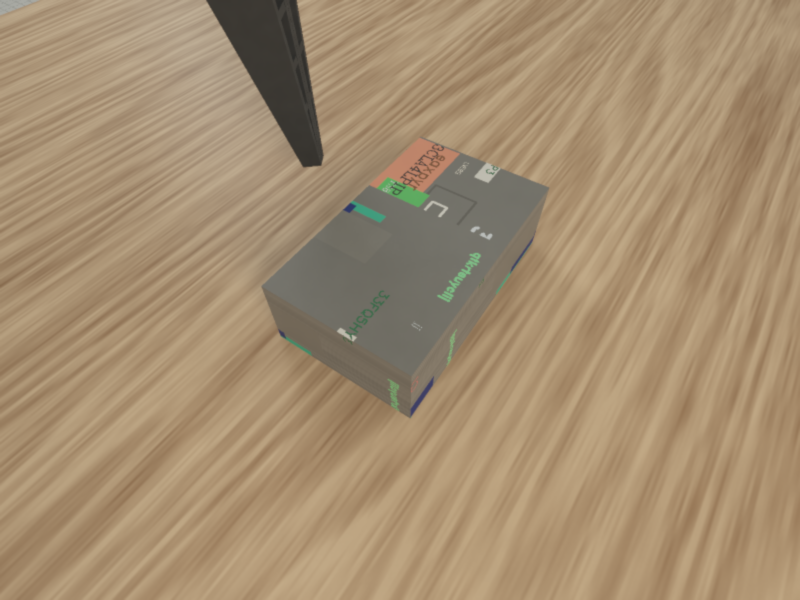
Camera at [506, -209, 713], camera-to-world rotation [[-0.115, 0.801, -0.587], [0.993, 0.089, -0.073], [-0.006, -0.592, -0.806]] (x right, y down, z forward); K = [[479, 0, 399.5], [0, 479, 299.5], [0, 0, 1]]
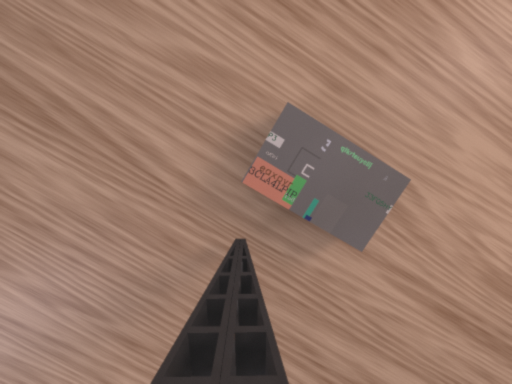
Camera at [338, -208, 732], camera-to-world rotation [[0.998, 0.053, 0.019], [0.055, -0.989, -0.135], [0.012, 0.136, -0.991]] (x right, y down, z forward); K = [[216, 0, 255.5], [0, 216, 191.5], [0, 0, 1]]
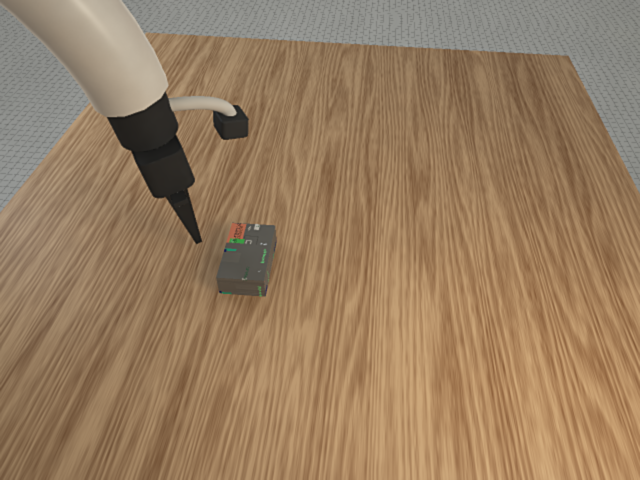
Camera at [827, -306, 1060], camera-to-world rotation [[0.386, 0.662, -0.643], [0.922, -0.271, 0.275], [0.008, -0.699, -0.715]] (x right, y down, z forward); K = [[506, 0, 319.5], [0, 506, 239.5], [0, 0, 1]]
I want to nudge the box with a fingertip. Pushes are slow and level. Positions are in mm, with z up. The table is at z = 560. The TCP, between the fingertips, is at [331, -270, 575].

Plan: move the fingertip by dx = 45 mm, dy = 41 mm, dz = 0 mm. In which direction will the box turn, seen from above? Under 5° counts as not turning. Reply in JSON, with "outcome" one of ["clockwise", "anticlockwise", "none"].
{"outcome": "none"}

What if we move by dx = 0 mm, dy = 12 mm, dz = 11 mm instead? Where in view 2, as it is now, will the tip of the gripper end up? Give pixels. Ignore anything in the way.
[240, 232]

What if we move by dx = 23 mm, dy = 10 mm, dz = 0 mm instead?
[271, 232]

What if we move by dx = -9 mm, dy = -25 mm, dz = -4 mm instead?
[228, 271]

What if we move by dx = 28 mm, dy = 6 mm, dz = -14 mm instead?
[276, 231]
